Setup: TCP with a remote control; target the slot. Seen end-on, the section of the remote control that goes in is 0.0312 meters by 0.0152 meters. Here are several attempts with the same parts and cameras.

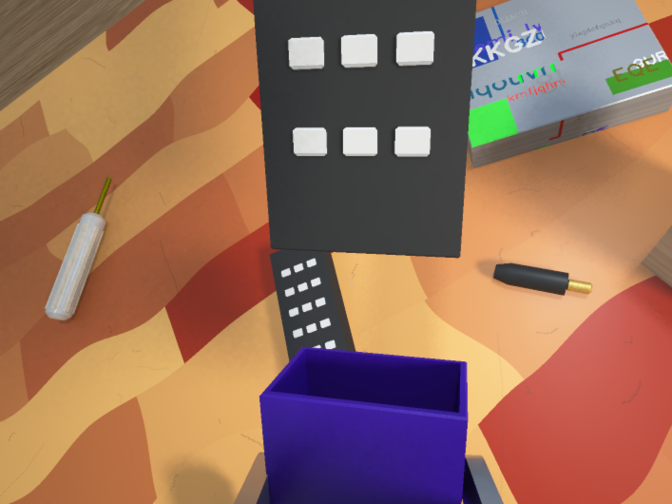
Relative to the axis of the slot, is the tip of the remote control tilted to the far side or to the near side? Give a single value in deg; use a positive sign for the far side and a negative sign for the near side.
0
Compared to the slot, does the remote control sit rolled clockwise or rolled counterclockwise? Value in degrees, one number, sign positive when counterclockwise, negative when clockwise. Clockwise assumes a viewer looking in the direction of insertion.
0
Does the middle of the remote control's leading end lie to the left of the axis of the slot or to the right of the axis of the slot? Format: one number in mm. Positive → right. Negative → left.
0.0
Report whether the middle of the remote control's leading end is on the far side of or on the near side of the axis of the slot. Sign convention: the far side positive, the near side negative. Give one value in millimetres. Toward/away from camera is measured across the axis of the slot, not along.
0.0
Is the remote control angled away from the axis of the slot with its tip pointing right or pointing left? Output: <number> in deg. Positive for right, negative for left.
0

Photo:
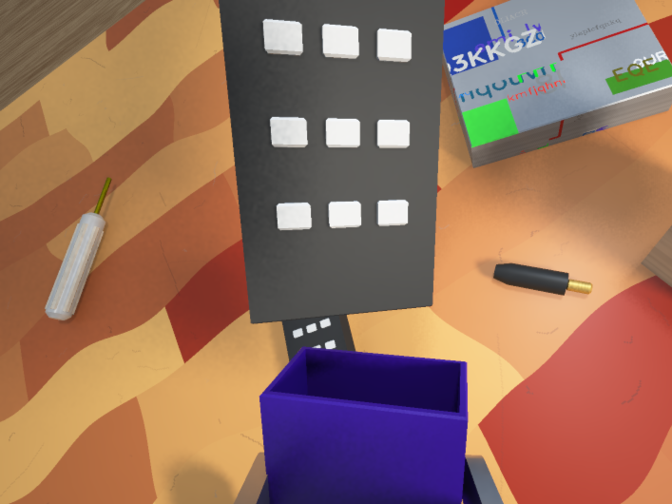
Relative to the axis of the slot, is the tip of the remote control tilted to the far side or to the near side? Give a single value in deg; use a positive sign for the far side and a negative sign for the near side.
0
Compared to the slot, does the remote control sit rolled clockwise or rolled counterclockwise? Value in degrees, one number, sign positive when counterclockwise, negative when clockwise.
27
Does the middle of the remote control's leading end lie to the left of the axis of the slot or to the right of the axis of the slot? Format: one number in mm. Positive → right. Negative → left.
-6.0
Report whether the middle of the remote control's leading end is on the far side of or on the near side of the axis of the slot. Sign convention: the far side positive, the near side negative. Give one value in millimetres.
0.8
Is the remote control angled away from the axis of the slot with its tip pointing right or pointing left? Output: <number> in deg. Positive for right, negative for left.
0

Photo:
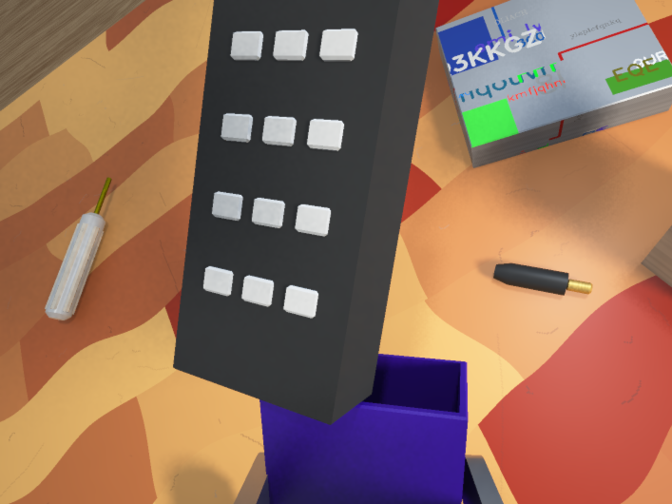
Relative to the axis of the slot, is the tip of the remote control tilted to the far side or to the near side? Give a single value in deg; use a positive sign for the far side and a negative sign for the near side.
-8
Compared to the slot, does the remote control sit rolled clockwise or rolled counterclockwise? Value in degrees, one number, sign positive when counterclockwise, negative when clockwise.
-12
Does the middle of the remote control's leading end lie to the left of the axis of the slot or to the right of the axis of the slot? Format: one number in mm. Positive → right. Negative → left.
-17.9
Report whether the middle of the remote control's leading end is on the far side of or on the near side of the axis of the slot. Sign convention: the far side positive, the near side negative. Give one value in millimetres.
-5.2
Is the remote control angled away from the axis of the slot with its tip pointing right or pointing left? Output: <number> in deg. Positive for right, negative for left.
-11

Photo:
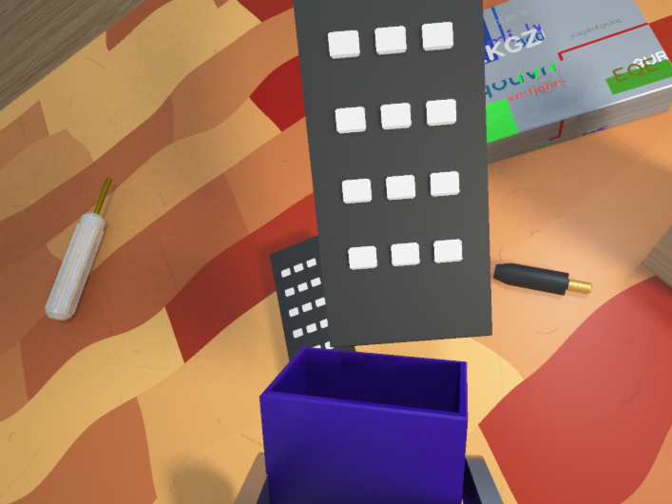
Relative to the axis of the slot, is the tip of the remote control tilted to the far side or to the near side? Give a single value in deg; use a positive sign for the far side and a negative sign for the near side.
-6
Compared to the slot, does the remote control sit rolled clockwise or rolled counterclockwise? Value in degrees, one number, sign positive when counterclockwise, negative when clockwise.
11
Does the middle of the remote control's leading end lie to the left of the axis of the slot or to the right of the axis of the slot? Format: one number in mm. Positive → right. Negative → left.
7.4
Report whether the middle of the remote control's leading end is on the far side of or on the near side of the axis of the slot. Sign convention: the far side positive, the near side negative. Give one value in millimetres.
8.1
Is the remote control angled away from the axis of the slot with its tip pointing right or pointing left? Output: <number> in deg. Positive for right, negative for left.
5

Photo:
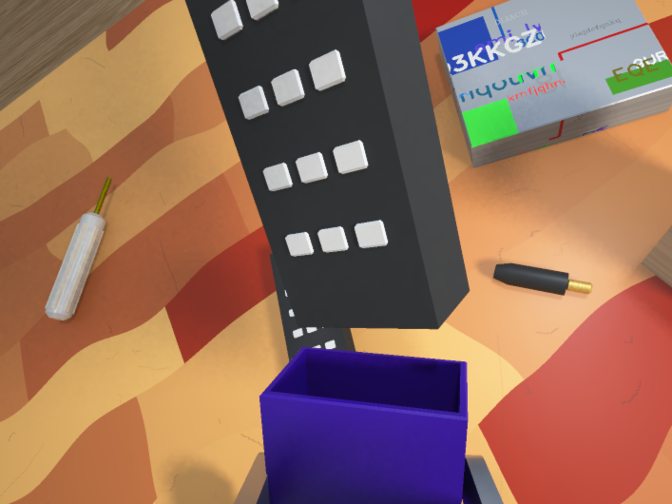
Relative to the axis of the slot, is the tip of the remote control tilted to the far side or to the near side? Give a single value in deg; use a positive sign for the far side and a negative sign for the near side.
1
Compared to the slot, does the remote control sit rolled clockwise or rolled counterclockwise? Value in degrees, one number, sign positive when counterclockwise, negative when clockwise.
-20
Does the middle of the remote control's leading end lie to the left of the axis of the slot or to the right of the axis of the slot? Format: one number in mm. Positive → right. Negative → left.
1.9
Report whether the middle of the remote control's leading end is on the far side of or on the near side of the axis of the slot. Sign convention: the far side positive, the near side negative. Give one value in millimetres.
3.4
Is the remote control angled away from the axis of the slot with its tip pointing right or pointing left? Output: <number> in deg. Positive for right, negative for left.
15

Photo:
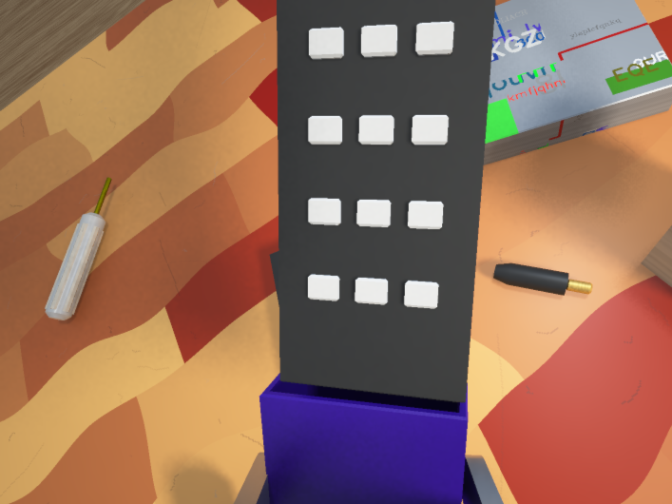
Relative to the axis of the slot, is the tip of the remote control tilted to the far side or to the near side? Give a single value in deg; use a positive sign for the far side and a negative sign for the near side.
-7
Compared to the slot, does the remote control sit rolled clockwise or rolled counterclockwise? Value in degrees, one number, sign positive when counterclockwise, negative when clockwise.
0
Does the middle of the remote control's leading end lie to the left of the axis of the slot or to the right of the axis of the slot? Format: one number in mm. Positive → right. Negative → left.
1.2
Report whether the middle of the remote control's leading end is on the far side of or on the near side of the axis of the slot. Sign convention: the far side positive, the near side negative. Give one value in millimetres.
-5.2
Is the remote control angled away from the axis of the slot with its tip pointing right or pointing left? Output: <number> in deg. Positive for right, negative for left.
-2
